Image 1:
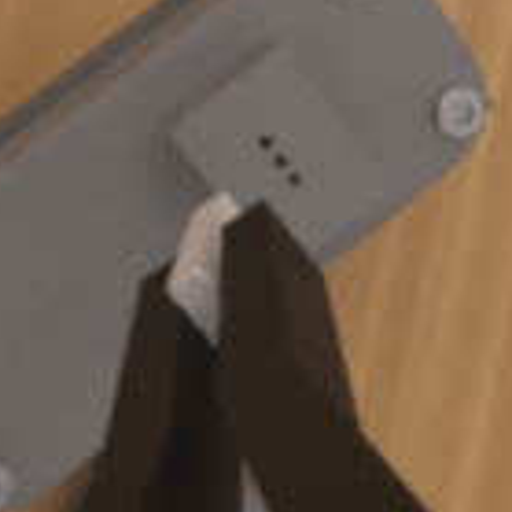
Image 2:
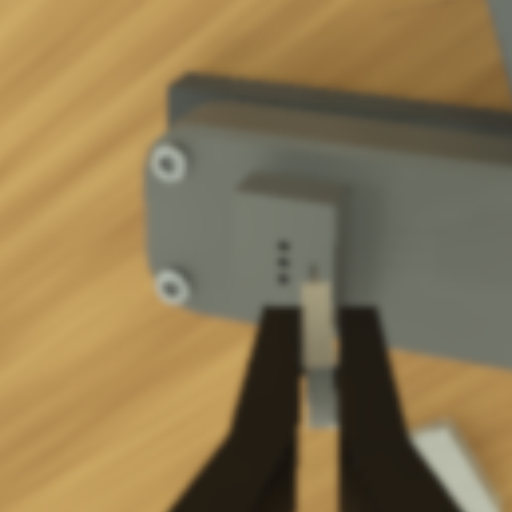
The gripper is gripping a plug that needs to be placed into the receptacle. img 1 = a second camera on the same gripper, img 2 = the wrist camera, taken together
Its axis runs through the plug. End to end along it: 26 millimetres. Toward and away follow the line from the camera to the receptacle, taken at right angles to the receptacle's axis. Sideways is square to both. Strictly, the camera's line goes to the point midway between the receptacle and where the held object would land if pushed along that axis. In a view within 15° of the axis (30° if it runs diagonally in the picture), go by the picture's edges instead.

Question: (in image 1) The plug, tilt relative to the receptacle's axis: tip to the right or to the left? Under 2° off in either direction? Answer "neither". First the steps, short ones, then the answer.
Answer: Tip at [245, 206]
20 mm back along its center line: [222, 290]
If it were straight, that would be at [291, 253]
The difference has a component of 66.6 px to the left
At about 11.19 px/mm, that's 66.6 / 11.19 = 6.0 mm
Its back end leans asin(6.0 / 20) = 17° that way, so its tip points to the right
Final answer: Right
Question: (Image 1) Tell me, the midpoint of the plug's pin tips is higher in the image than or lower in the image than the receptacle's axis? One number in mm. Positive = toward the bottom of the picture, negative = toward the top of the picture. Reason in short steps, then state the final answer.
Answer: Tip at [245, 206], receptacle at [280, 161]
Gap along the axis ≈ 4.2 mm
Pushed straight in, it lands at [236, 198]
Its miss has a component of 34.3 px toward the bottom of the picture
Scale that way ≈ 9.65 px/mm
Offset = 34.3 / 9.65 = 3.6 mm
Final answer: 3.6
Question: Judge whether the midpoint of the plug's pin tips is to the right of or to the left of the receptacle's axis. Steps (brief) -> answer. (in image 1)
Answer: Tip at [245, 206], receptacle at [280, 161]
Gap along the axis ≈ 4.2 mm
Pushed straight in, it lands at [236, 198]
Its miss has a component of 44.2 px to the left
Scale that way ≈ 9.55 px/mm
Offset = 44.2 / 9.55 = 4.6 mm
Final answer: Left
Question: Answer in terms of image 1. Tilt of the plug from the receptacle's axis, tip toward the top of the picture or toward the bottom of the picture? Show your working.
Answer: Tip at [245, 206]
20 mm back along its center line: [222, 290]
If it were straight, that would be at [291, 253]
The difference has a component of 36.2 px toward the bottom of the picture
At about 11.25 px/mm, that's 36.2 / 11.25 = 3.2 mm
Its back end leans asin(3.2 / 20) = 9° that way, so its tip points toward the top of the picture
Final answer: Up
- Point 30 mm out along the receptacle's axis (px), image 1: [361, 225]
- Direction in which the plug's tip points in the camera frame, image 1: [0.09, -0.24, 0.97]
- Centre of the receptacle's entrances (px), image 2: [283, 263]
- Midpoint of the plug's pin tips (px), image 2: [314, 282]
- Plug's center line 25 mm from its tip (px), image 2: [321, 395]
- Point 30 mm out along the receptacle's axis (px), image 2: [197, 375]
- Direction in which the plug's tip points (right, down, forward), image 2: [-0.05, -0.39, 0.92]
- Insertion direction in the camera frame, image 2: [0.28, -0.33, 0.90]
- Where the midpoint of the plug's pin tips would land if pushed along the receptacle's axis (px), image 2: [323, 269]
